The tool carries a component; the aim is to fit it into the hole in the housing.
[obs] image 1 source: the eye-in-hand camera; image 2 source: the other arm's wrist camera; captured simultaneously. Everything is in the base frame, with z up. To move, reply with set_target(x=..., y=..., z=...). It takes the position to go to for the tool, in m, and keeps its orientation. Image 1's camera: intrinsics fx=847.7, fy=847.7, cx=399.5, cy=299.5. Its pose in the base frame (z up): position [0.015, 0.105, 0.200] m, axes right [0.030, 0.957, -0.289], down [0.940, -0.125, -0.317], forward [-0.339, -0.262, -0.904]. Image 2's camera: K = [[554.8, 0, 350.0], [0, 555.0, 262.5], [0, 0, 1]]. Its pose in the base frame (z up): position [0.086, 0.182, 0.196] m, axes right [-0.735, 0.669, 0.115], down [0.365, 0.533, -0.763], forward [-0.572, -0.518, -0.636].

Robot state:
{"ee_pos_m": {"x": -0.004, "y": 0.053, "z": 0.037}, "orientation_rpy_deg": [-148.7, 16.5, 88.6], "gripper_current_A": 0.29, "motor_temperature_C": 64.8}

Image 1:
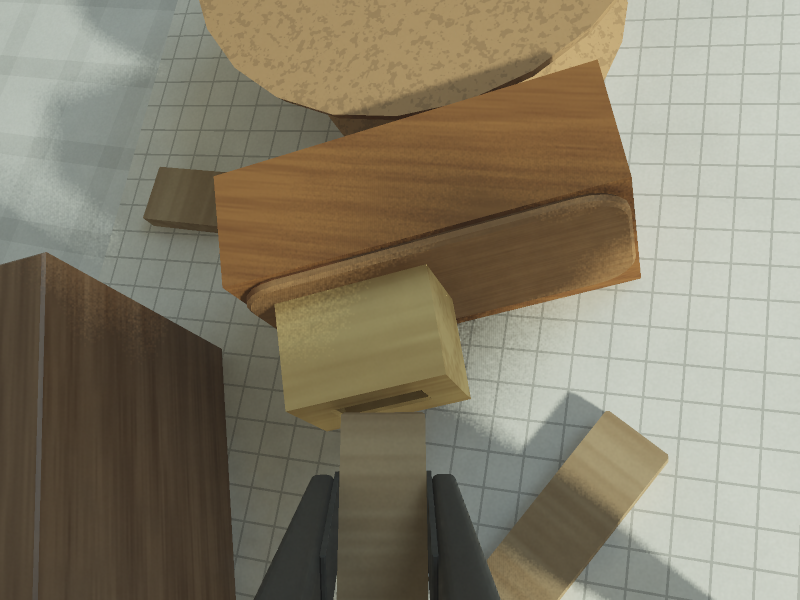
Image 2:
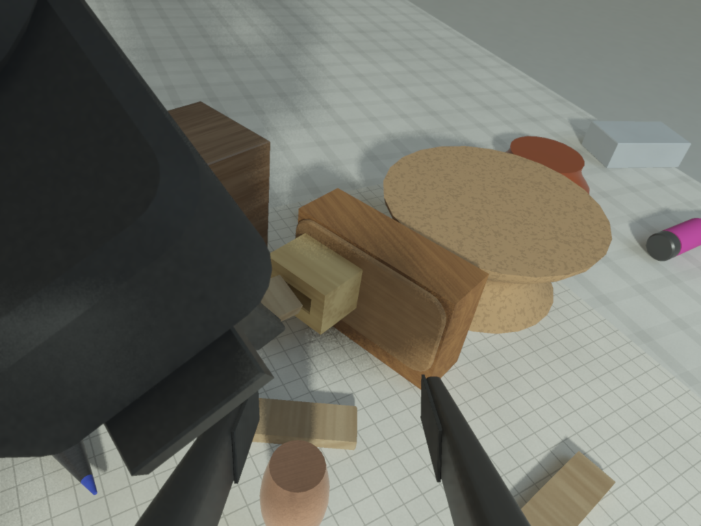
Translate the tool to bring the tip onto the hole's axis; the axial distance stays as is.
set_target(x=-0.004, y=0.052, z=0.033)
